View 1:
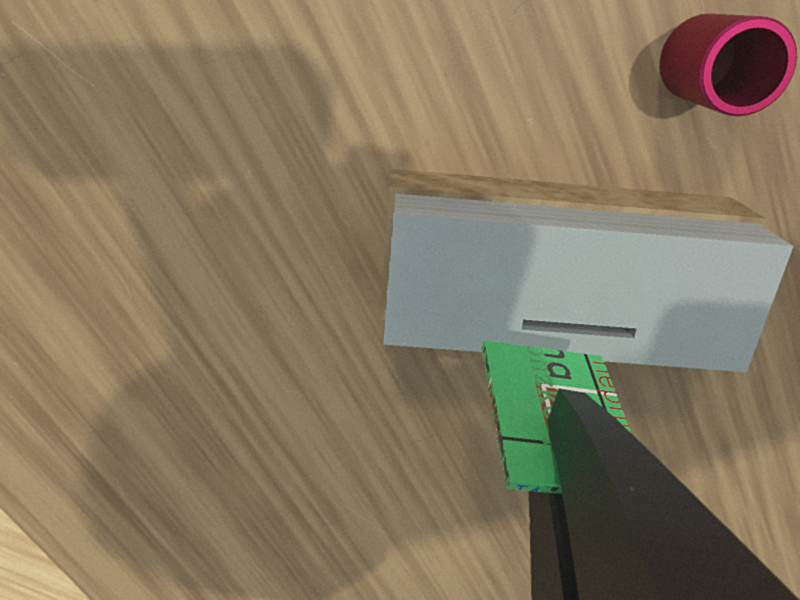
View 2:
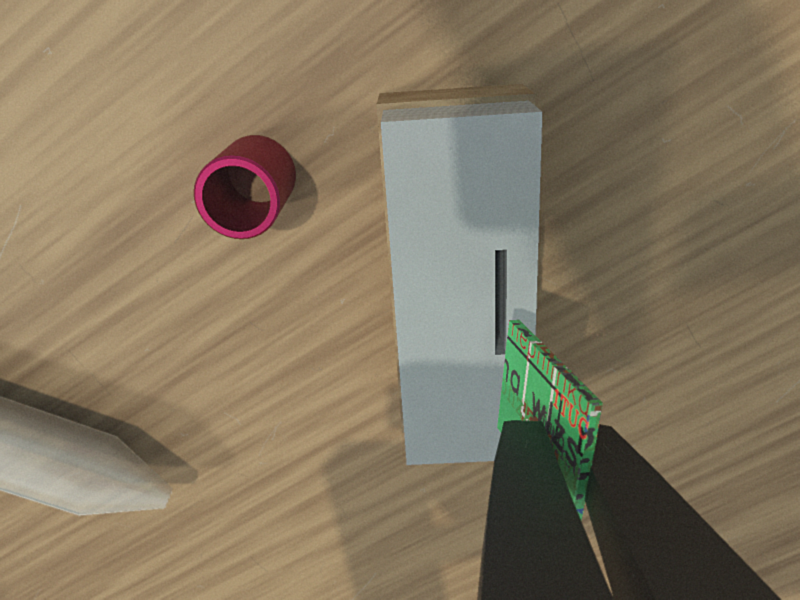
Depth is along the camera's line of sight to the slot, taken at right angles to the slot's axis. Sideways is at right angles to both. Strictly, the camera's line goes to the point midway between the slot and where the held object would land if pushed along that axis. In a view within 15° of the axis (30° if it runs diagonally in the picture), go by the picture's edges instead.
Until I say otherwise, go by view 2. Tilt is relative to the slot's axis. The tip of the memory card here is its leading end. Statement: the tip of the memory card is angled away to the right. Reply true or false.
false

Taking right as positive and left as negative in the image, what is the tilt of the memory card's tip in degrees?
-14°

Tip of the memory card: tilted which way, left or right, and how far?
14° to the left

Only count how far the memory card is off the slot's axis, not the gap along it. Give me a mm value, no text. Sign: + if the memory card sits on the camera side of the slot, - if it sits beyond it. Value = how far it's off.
-9.8

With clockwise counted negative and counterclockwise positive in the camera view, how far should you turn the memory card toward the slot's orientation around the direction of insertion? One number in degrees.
+7°

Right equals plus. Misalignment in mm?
-2.6 mm

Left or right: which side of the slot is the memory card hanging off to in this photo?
left

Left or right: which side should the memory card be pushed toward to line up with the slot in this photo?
right
